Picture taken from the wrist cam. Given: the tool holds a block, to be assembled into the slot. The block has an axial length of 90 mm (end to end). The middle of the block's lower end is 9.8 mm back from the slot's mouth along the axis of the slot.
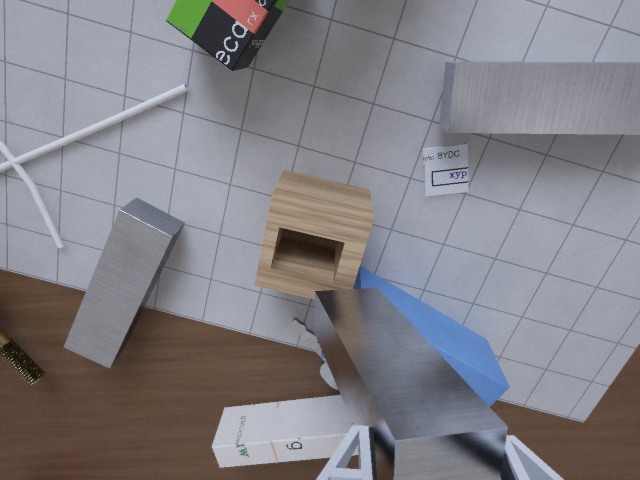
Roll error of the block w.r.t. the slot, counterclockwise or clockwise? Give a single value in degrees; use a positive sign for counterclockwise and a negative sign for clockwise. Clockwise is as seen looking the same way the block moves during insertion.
+12
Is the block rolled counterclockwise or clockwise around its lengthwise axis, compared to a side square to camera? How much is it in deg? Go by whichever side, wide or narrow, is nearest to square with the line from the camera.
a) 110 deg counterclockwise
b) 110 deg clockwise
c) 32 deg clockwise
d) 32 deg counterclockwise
c
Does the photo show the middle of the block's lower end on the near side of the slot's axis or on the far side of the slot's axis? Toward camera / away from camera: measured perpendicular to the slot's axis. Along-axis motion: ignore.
far side
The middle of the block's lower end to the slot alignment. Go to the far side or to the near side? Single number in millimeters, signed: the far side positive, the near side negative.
-18.5
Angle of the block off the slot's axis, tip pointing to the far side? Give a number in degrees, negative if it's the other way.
+10
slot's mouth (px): (306, 255)
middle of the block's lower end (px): (345, 310)
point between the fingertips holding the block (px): (431, 436)
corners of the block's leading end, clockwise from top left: (314, 291), (377, 287), (375, 328), (314, 332)
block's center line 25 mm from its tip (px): (363, 337)
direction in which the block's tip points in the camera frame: [-0.19, -0.24, 0.95]
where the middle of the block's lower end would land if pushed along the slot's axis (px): (345, 297)
